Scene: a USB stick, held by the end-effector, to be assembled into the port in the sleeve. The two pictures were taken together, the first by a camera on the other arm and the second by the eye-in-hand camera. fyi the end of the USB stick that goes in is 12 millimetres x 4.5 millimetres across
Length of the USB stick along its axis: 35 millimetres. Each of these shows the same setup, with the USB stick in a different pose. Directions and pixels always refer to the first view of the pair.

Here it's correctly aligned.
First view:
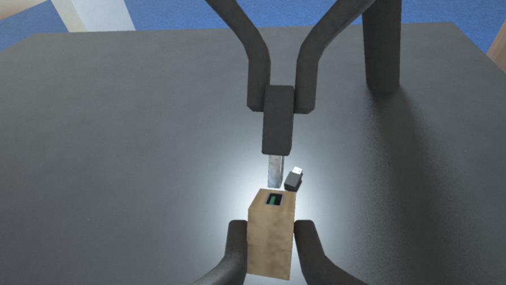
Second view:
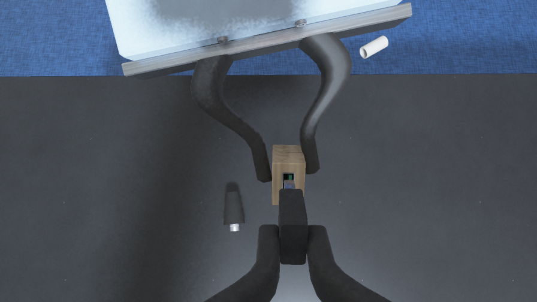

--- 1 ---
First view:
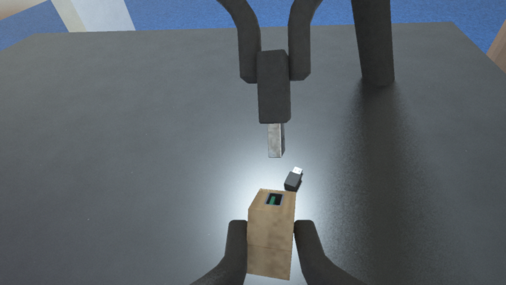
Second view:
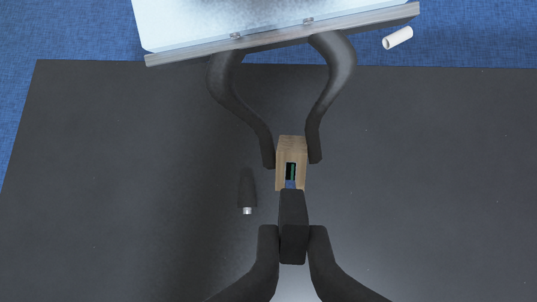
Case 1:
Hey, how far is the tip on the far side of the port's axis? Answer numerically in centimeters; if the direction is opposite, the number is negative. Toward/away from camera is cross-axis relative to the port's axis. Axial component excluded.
0.00
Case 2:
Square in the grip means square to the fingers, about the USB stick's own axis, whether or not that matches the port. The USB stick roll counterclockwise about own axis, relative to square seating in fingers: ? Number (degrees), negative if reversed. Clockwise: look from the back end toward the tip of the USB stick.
-2.7
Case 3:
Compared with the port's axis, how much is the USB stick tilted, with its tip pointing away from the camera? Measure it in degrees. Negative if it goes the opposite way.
2.3
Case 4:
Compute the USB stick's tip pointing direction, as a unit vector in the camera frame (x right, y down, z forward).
[0.05, 0.99, 0.16]

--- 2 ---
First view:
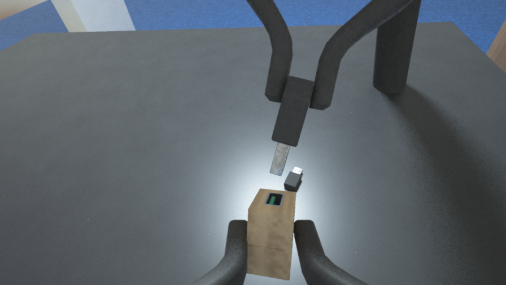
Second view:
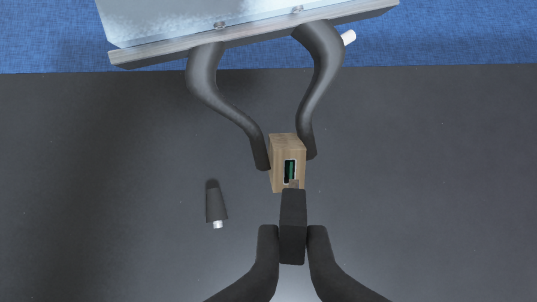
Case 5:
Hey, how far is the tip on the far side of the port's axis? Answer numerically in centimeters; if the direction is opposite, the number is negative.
0.47
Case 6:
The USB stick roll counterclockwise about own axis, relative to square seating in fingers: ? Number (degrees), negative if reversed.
-0.1
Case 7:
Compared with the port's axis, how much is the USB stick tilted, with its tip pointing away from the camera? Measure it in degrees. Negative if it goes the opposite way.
0.3
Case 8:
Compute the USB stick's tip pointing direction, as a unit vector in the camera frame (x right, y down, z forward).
[-0.25, 0.96, 0.15]
